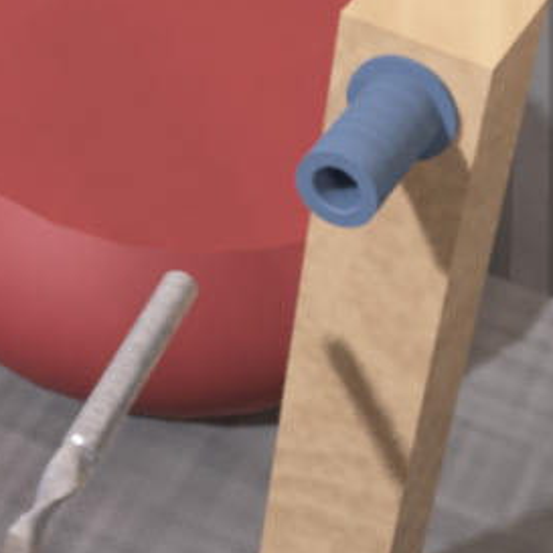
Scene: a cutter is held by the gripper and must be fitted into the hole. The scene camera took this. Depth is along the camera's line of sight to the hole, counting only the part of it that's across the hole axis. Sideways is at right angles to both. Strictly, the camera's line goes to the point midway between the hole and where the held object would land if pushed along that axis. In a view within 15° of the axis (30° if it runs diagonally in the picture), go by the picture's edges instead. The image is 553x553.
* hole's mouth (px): [336, 190]
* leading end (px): [181, 283]
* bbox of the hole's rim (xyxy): [313, 168, 359, 211]
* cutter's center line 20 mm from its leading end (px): [115, 394]
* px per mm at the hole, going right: 8.9
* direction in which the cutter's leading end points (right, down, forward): [0.37, -0.53, 0.77]
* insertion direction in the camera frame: [0.48, -0.48, 0.73]
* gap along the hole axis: 2.8 mm
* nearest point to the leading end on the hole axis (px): [325, 203]
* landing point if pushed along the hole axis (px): [193, 270]
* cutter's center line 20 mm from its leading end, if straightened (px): [94, 384]
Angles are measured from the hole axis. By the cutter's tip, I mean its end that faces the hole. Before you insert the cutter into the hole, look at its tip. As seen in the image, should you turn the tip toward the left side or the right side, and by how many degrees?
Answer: The right side, 7 degrees
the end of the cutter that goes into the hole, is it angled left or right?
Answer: left
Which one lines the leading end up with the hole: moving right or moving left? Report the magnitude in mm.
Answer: 6.9 mm right
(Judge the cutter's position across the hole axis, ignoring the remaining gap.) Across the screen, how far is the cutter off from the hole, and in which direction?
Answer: 6.9 mm to the left
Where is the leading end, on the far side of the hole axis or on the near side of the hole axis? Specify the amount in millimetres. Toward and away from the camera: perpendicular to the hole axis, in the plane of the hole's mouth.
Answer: 26.2 mm to the far side
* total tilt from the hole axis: 8 degrees
